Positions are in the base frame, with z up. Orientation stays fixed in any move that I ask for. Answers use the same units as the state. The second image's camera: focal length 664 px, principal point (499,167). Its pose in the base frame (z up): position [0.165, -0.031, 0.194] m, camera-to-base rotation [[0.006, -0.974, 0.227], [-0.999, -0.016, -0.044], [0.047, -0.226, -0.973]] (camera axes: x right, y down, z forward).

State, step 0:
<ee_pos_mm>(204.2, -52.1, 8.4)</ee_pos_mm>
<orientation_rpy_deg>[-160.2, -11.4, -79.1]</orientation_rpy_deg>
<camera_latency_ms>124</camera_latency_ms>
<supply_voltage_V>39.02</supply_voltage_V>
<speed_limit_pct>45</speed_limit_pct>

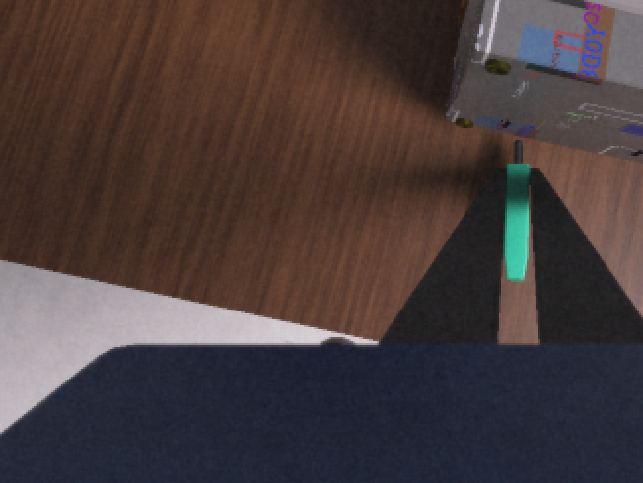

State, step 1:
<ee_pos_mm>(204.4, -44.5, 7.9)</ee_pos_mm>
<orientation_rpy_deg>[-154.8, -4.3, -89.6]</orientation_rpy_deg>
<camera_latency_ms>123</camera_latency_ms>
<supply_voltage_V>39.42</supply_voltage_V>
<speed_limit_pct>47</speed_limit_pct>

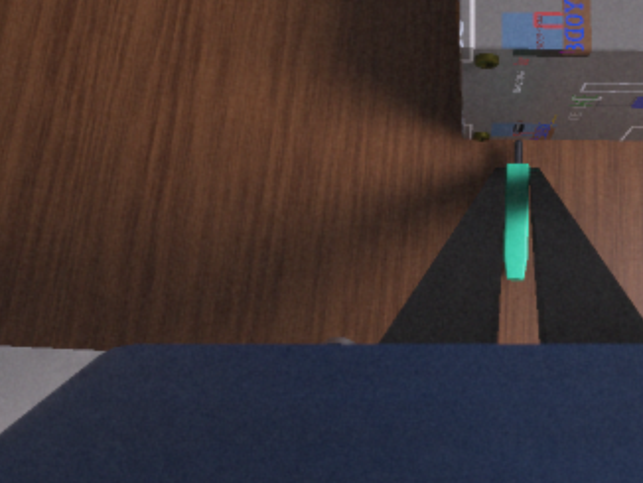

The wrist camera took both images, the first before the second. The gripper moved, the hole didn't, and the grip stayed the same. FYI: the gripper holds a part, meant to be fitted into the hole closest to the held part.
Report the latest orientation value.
[-154.8, -4.3, -89.6]
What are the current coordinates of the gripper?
(204.4, -44.5, 7.9)
